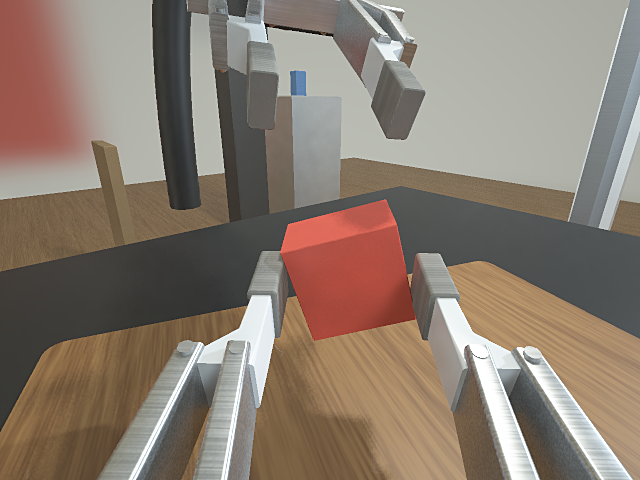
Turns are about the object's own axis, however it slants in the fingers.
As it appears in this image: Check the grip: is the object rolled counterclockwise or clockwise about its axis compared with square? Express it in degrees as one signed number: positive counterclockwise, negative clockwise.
16
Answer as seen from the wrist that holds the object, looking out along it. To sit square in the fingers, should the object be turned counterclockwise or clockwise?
clockwise
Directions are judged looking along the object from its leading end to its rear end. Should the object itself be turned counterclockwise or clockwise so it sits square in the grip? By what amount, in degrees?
16 degrees counterclockwise
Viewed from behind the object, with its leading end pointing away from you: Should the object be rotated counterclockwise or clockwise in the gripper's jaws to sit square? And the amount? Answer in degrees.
16 degrees clockwise
